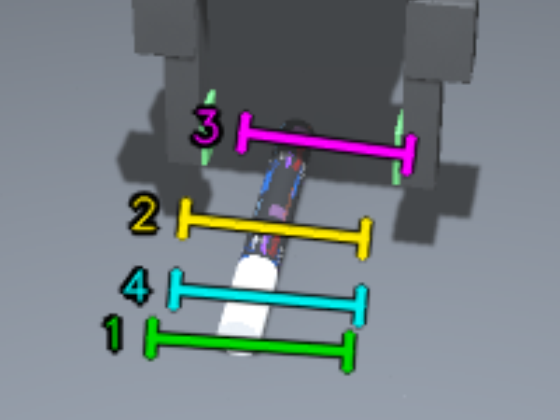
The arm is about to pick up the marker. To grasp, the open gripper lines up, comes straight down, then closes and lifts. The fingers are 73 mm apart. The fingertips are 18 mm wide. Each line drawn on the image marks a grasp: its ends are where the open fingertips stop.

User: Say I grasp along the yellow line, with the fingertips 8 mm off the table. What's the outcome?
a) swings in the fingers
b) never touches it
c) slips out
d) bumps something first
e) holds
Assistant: e
